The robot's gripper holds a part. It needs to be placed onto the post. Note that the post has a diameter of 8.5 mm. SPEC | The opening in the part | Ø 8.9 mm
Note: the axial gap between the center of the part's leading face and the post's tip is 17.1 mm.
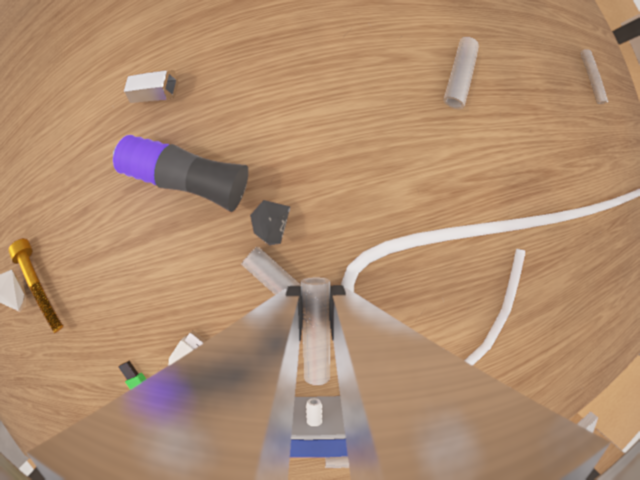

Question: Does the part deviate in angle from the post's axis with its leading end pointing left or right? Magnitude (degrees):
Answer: 0°

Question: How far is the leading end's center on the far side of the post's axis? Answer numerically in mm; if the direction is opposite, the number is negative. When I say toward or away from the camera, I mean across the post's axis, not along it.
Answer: -1.3

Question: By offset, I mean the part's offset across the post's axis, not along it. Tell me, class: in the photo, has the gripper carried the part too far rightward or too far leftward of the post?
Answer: It has carried it too far rightward.

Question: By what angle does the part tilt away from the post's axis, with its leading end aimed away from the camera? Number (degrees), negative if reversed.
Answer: 0
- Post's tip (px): (313, 401)
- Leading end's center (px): (317, 378)
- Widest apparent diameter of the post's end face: 12 px
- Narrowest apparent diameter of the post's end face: 8 px
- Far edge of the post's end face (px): (313, 398)
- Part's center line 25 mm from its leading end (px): (316, 334)
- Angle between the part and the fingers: 90°
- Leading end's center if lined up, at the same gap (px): (313, 376)
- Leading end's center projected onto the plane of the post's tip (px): (317, 403)
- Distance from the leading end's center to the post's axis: 2.3 mm
